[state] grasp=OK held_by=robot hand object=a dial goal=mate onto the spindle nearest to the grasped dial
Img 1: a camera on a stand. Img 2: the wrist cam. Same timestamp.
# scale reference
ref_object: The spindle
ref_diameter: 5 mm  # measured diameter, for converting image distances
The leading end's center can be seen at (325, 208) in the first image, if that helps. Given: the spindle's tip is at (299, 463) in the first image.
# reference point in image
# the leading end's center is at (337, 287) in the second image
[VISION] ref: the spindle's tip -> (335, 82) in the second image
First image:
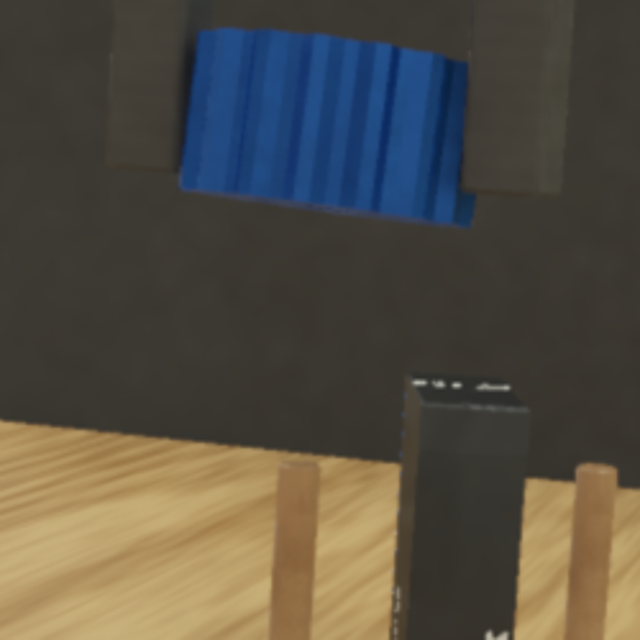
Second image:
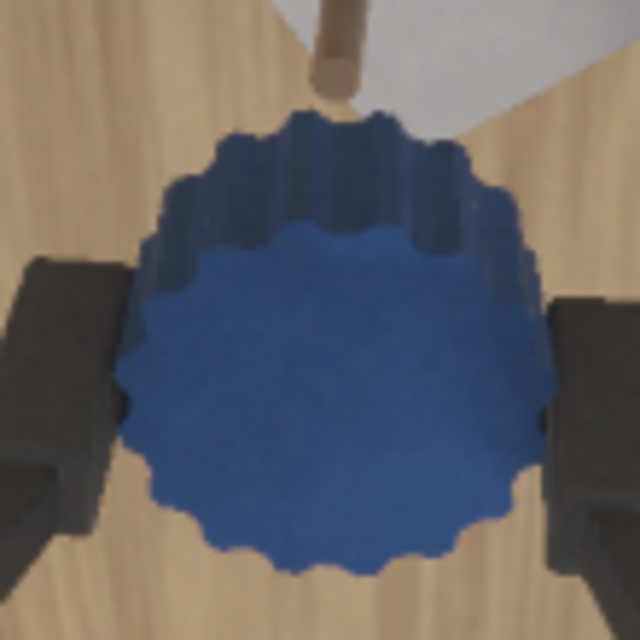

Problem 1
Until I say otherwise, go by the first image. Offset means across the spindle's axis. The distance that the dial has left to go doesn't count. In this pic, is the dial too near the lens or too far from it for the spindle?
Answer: Too near
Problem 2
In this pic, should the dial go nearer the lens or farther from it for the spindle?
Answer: Farther
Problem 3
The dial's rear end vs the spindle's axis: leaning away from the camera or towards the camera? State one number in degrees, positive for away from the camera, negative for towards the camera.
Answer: 3
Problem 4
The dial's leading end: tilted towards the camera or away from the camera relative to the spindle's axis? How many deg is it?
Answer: Towards, 3°
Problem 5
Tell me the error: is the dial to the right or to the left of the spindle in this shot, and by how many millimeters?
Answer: To the right, 1.2 millimeters
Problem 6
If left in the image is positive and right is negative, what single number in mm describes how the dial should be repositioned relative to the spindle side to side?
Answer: +1.2 mm
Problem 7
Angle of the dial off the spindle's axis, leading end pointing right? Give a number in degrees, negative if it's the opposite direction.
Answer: -4
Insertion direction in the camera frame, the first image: [-0.06, 0.99, 0.11]
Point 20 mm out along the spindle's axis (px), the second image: (320, 197)
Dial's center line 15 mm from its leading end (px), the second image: (335, 394)
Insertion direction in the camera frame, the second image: [0.09, -0.59, 0.80]
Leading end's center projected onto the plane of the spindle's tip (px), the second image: (356, 104)
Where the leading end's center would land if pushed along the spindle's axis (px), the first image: (309, 468)
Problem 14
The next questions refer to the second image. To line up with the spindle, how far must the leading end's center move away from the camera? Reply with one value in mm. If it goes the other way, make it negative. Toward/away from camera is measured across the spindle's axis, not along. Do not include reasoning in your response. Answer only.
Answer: -2.2
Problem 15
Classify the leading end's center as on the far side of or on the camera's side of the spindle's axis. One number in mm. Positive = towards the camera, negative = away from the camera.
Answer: -2.2
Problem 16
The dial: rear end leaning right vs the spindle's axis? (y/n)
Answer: Yes
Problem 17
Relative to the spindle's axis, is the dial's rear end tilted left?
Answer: No
